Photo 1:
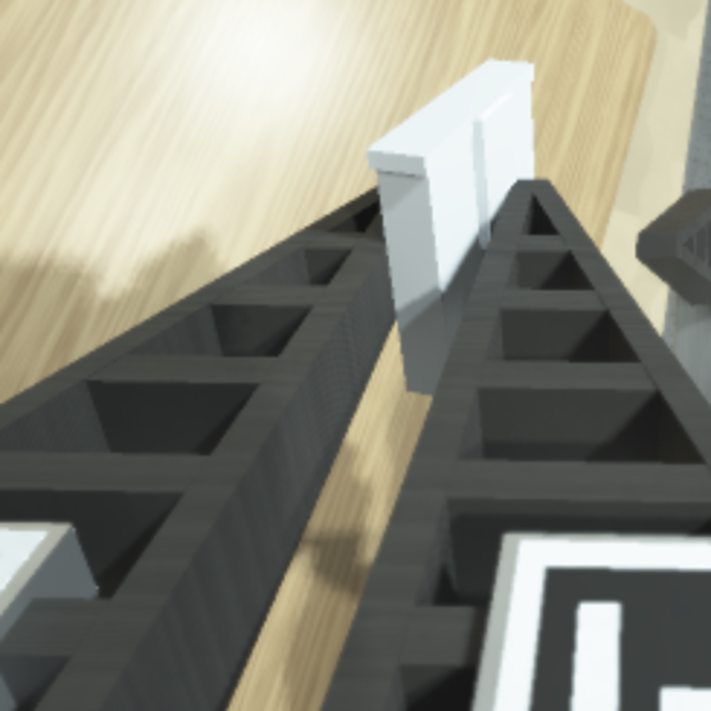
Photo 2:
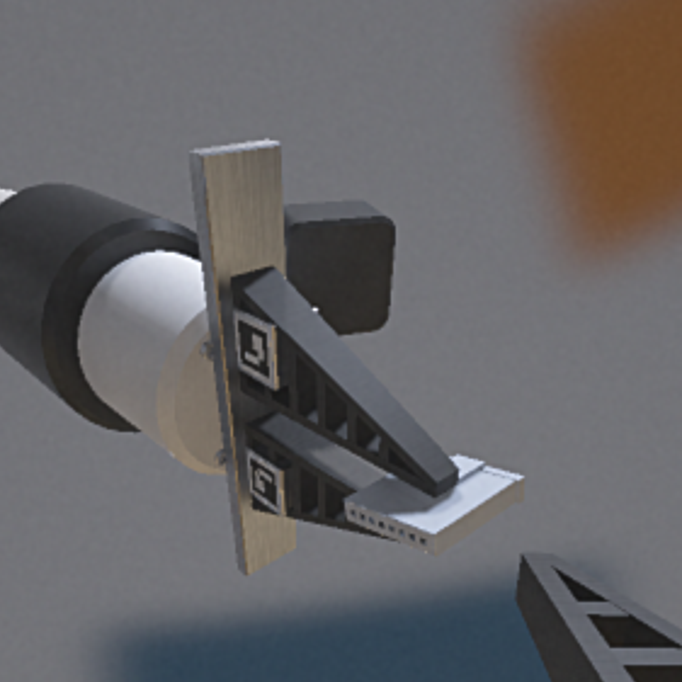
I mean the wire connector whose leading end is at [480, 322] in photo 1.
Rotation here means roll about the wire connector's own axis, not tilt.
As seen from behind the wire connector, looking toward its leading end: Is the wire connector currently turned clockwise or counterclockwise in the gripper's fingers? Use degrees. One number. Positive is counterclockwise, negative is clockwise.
-13

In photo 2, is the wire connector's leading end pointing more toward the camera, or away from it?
Toward

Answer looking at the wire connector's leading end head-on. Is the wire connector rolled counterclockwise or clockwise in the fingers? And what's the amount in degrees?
13 degrees counterclockwise

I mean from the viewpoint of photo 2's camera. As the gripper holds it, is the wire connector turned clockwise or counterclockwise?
Counterclockwise

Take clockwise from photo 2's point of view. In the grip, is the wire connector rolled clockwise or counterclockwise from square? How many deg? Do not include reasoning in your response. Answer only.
13 degrees counterclockwise
